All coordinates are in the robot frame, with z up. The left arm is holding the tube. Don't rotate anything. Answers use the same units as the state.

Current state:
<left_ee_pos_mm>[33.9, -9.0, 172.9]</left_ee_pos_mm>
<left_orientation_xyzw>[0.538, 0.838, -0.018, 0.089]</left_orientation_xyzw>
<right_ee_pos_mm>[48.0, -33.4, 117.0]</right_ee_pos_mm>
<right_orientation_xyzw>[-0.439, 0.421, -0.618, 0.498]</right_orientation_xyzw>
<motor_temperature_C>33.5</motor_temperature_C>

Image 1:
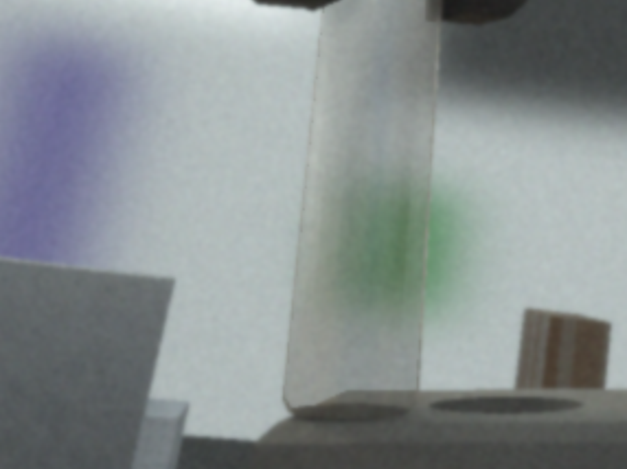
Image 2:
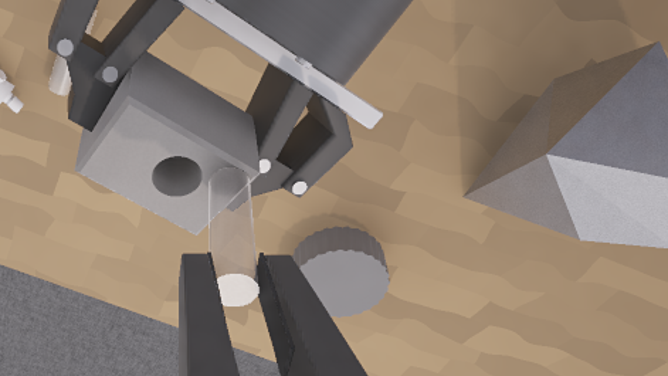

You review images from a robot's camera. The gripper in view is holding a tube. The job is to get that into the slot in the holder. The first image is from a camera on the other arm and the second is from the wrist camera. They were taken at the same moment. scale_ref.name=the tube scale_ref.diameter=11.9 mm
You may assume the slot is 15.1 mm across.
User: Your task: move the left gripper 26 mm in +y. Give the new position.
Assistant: [33.9, 17.0, 172.9]
